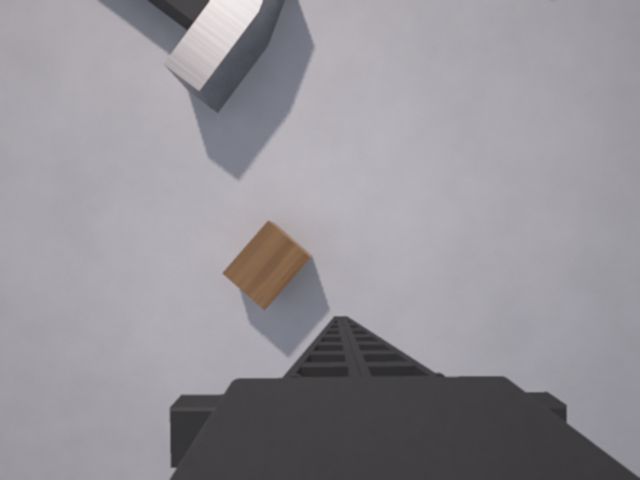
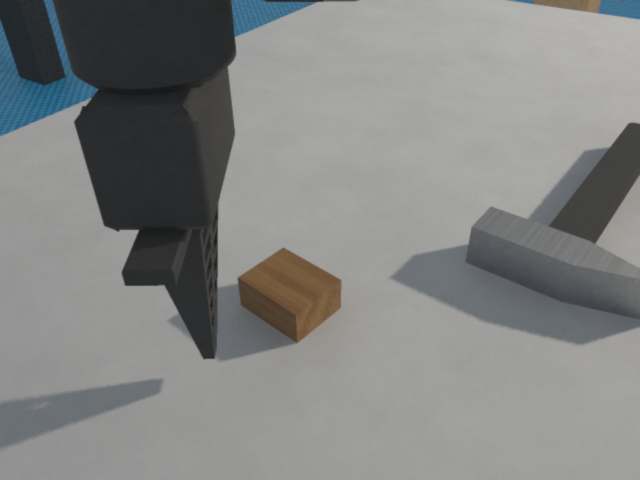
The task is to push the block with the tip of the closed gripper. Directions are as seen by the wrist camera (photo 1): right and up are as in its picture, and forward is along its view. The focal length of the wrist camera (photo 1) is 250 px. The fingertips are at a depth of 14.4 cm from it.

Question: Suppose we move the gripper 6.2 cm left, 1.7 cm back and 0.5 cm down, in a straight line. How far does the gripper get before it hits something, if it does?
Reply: All the way
